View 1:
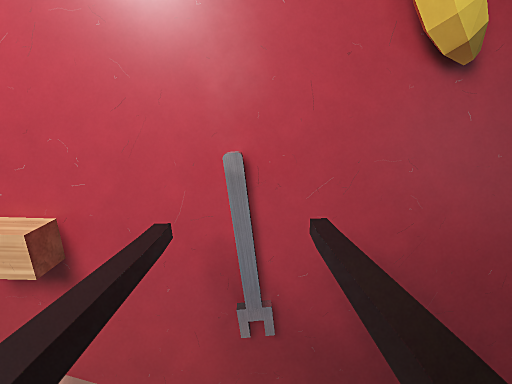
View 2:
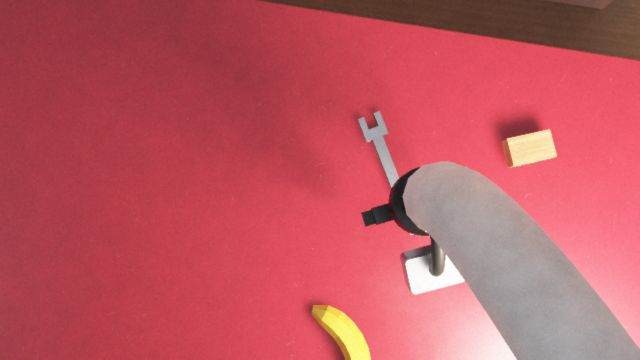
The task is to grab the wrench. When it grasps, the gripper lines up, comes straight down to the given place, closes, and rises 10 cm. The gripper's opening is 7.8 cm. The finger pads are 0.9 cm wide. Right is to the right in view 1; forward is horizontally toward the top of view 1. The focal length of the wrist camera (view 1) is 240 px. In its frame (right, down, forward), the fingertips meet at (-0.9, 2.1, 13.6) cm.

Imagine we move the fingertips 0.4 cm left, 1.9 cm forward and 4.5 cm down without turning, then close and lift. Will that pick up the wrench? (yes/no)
yes

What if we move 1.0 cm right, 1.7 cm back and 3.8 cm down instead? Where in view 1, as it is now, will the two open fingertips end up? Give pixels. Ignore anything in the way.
(204, 228) and (310, 225)

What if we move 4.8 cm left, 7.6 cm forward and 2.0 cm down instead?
(81, 90) and (223, 84)

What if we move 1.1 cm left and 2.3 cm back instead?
(157, 265) and (289, 261)
